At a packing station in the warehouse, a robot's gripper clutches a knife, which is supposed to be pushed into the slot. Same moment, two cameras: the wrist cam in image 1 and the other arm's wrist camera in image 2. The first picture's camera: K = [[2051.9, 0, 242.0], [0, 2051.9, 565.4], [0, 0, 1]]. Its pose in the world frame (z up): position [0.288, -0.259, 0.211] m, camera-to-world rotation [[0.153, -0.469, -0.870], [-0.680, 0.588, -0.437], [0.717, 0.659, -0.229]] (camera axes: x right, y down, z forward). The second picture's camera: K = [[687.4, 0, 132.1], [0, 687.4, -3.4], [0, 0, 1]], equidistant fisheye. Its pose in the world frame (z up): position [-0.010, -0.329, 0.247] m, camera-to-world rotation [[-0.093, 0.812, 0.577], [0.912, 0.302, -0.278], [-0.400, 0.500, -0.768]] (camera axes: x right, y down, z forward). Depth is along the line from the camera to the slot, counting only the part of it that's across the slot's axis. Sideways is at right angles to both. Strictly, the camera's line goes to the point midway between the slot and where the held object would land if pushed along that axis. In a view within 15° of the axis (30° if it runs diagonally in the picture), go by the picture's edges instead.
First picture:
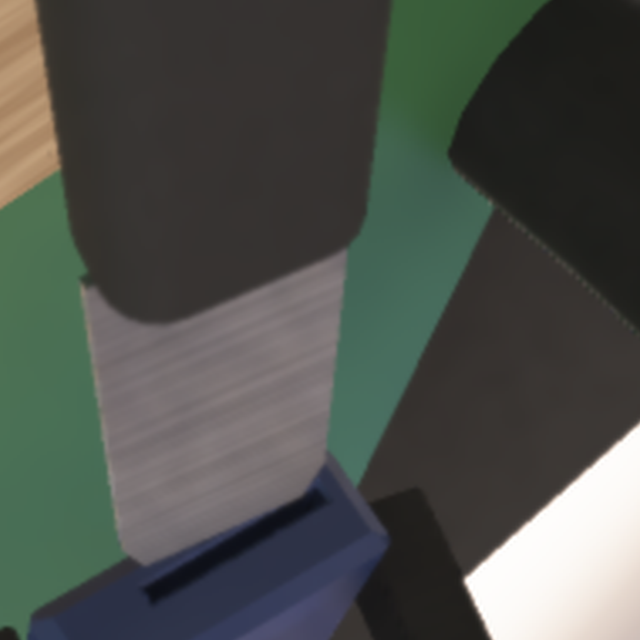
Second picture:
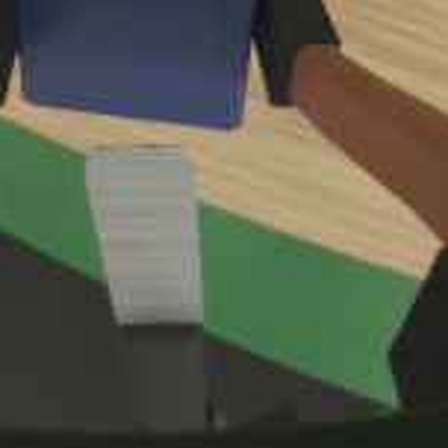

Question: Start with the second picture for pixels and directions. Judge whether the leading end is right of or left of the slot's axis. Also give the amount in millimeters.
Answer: right, 4 mm
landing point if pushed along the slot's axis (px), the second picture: [136, 99]
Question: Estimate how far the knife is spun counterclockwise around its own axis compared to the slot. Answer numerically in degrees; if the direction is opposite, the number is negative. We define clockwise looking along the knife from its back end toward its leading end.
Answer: -7.9
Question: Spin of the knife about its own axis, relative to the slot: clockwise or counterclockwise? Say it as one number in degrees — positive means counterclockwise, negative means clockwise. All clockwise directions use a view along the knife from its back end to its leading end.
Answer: -7.9
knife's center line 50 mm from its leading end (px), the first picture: [219, 324]
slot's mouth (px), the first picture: [236, 542]
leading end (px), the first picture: [222, 528]
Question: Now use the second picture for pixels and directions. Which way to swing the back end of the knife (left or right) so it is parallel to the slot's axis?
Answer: left
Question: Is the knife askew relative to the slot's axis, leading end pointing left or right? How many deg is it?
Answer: left, 6.8°
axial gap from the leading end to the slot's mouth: 12 mm
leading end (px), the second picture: [135, 146]
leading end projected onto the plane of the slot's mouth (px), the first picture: [209, 563]
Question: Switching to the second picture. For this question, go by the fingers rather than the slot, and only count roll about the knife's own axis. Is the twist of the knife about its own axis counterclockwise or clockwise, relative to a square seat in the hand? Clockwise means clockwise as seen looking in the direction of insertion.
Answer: counterclockwise
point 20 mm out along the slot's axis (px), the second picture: [116, 171]
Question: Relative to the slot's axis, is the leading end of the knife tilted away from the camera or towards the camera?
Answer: towards
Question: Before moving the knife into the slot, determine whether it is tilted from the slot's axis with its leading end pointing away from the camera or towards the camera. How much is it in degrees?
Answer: towards, 3.9°
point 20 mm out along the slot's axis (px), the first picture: [262, 481]
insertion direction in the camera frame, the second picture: [0.01, -0.89, -0.45]
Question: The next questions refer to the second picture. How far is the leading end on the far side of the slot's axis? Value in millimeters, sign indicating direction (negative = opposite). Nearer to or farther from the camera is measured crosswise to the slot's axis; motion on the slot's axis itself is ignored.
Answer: -1
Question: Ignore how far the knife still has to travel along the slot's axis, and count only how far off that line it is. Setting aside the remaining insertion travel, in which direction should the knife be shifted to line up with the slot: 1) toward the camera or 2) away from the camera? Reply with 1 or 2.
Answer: 2
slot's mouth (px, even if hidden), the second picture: [116, 95]
